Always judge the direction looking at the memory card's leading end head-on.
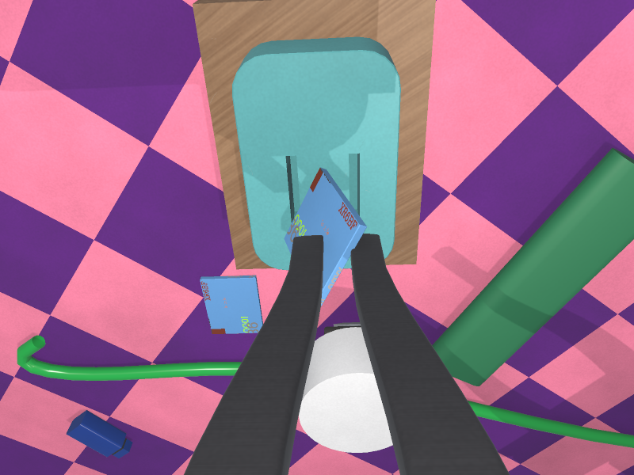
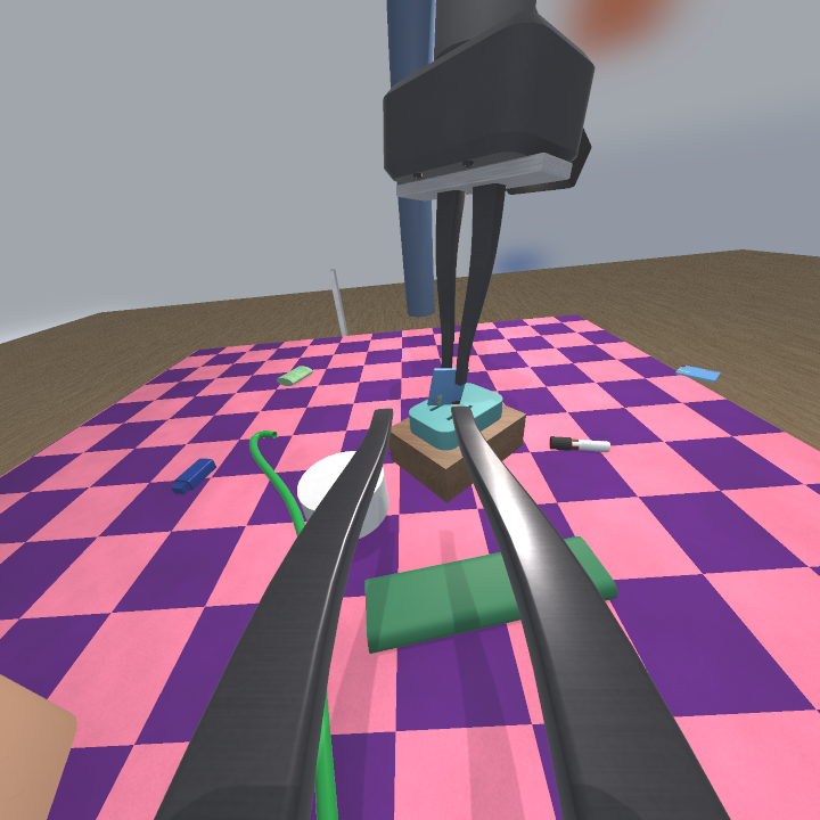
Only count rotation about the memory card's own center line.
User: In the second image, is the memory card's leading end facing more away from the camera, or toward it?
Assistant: away

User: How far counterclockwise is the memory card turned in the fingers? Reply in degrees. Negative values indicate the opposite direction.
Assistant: 30
